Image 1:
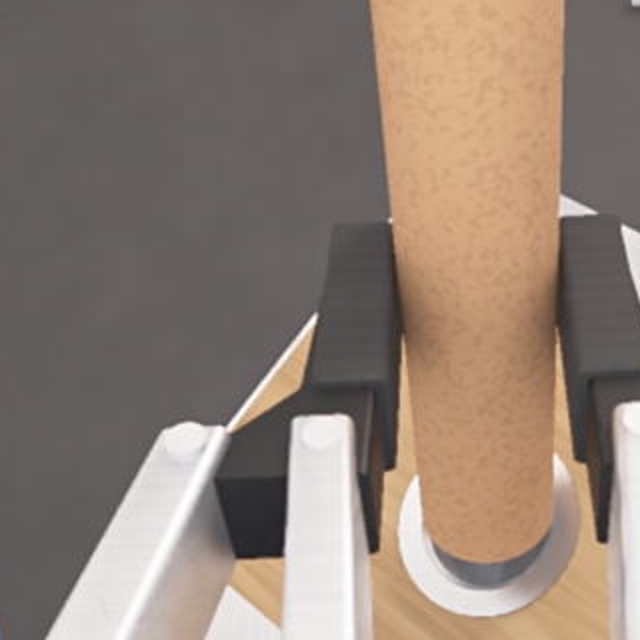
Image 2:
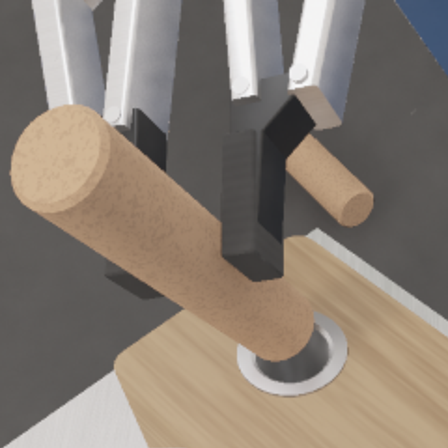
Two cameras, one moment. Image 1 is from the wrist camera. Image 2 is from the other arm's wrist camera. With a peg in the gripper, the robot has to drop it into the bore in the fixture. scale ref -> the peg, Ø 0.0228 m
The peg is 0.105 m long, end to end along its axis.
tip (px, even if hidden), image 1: (487, 513)
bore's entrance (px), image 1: (487, 520)
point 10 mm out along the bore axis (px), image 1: (470, 504)
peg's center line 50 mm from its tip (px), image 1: (478, 291)
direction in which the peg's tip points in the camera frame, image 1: [0.01, 0.77, 0.64]
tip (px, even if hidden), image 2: (280, 326)
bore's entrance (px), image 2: (292, 350)
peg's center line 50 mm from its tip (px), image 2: (198, 263)
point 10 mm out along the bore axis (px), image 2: (288, 329)
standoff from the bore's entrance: 9.3 mm
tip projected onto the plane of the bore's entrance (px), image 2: (284, 345)
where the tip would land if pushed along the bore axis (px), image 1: (502, 527)

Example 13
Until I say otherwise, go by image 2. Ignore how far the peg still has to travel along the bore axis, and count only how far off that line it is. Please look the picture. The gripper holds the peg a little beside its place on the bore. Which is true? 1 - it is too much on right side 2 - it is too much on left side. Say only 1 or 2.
2

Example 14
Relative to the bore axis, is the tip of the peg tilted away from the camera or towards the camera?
away

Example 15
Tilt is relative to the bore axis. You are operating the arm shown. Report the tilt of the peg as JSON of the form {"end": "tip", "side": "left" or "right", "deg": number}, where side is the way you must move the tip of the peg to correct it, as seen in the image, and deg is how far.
{"end": "tip", "side": "left", "deg": 21}

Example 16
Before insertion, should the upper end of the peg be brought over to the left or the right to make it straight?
right

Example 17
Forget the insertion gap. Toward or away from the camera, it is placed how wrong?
Too far away from the camera

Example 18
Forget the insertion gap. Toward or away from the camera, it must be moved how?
Toward the camera

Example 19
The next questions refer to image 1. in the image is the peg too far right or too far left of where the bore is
too far right
